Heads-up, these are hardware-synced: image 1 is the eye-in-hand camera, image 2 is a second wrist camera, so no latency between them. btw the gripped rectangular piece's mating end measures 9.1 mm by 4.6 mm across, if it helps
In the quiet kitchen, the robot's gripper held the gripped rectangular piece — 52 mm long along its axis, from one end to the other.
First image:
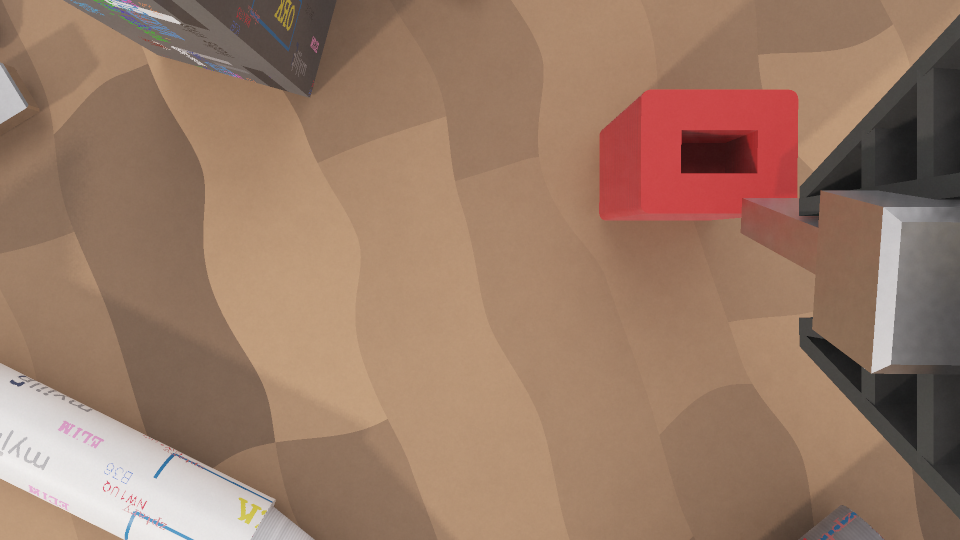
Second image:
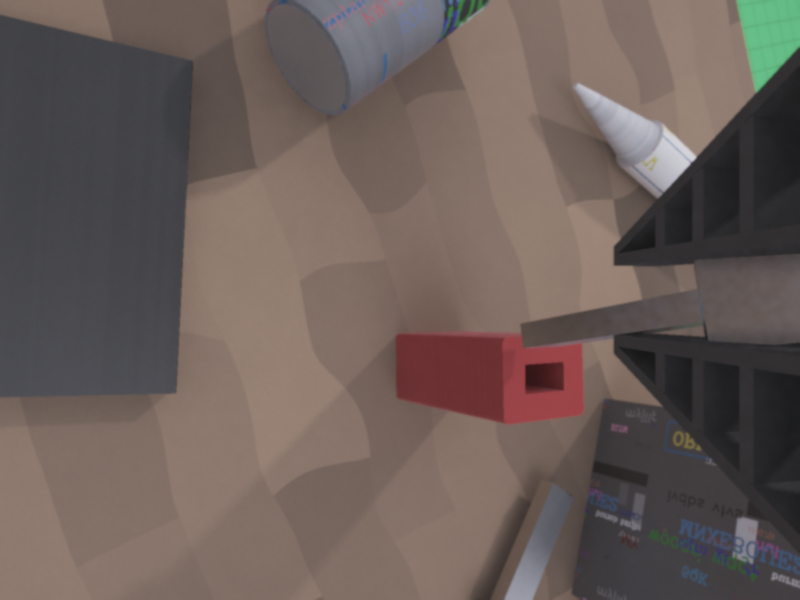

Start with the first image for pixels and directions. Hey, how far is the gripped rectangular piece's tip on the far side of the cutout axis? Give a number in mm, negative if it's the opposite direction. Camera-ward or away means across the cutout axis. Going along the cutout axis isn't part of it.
4.2
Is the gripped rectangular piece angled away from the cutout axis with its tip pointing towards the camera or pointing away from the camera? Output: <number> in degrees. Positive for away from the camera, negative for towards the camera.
4.5
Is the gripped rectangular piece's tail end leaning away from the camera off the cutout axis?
No
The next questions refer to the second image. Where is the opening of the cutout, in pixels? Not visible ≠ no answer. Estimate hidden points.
x=544, y=377
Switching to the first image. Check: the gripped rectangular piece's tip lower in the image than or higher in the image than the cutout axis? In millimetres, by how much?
Lower, 9.8 mm
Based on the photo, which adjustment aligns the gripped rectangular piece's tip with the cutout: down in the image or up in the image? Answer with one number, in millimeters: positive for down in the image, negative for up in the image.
-9.8
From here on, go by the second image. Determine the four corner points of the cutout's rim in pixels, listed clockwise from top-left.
x=524, y=364, x=563, y=361, x=564, y=390, x=525, y=394
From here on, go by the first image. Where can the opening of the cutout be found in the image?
x=719, y=151
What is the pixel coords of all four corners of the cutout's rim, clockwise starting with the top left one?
x=681, y=130, x=757, y=130, x=757, y=173, x=681, y=173
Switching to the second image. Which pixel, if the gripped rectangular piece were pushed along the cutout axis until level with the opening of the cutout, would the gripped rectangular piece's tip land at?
x=520, y=334
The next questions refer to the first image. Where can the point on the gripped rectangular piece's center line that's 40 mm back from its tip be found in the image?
x=903, y=267
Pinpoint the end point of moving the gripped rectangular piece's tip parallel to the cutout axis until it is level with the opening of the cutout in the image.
x=764, y=216
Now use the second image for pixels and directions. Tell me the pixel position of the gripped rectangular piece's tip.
x=537, y=335
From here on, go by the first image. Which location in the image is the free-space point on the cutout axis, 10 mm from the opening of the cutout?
x=741, y=143
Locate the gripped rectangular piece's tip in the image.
x=775, y=215
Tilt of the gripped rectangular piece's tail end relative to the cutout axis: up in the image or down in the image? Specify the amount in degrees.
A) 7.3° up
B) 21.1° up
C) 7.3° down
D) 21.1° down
C
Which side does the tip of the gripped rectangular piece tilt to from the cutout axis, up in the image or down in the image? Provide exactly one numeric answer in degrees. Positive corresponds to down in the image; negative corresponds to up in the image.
-7.3
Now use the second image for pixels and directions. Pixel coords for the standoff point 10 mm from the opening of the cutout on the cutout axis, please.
x=582, y=382
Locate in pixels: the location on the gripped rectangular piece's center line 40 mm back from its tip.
x=753, y=299
